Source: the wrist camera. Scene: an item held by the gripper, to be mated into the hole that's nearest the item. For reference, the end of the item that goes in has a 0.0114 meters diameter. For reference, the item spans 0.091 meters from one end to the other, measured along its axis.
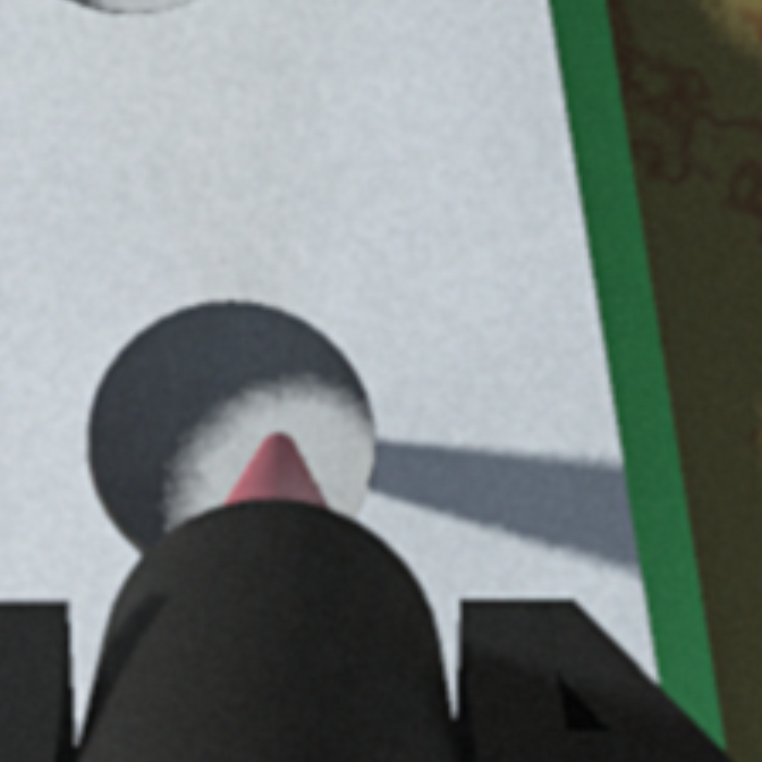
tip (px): (278, 450)
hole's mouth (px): (231, 443)
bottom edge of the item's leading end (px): (278, 468)
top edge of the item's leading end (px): (278, 432)
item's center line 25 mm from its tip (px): (275, 553)
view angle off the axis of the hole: 13 degrees
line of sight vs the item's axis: 12 degrees
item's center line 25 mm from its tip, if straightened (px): (275, 554)
